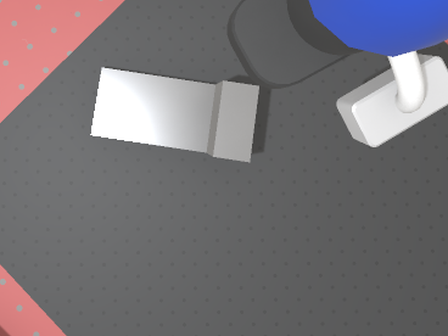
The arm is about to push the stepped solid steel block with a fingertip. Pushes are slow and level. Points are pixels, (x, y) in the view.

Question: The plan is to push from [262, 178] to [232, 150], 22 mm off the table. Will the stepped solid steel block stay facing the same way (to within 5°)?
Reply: Yes
